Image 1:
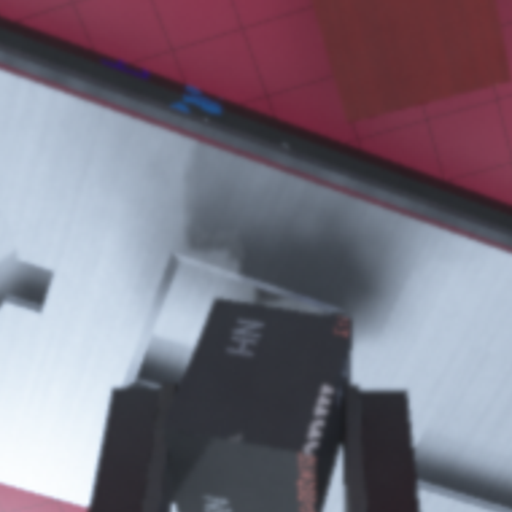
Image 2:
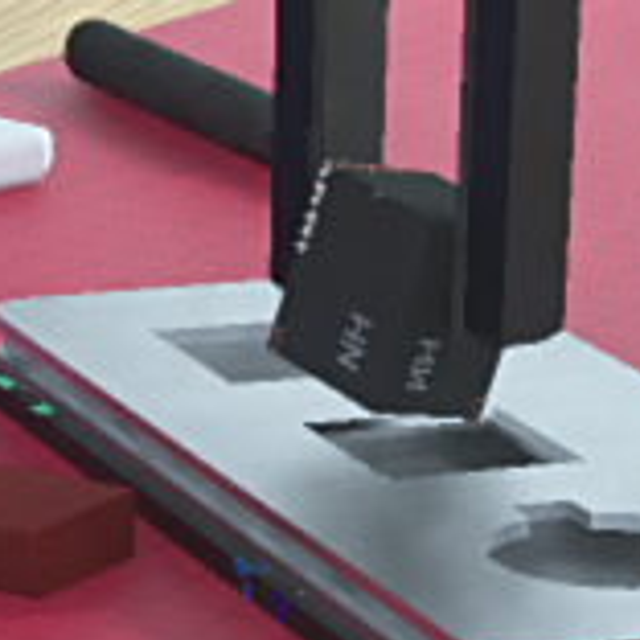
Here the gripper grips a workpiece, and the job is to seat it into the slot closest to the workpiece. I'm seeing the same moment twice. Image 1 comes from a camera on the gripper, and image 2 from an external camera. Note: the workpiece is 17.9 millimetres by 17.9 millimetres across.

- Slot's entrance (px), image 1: [229, 351]
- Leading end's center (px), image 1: [285, 355]
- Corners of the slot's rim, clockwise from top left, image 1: [179, 265], [330, 315], [275, 429], [133, 385]
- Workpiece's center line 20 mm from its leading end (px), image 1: [245, 476]
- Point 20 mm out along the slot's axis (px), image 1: [218, 446]
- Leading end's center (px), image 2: [373, 384]
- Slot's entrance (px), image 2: [442, 442]
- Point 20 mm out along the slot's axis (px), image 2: [446, 261]
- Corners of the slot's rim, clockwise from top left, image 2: [319, 426], [488, 410], [568, 458], [394, 475]
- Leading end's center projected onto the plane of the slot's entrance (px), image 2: [372, 433]
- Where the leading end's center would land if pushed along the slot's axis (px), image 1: [286, 331]
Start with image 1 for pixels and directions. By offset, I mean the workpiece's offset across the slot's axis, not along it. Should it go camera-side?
No.
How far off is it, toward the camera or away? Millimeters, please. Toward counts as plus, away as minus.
+4.1 mm
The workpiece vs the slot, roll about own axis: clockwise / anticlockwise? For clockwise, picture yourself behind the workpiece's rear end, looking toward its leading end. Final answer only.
Anticlockwise
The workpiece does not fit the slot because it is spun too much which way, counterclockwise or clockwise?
counterclockwise
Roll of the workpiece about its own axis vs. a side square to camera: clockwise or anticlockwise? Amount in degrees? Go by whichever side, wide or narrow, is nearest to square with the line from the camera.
Anticlockwise, 14 degrees
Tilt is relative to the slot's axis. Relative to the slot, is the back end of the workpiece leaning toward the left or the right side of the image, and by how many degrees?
Toward the left side, 11 degrees
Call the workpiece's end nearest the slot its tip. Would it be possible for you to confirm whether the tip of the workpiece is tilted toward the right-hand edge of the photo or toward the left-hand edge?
It is tilted toward the right-hand edge.
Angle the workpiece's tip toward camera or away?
away
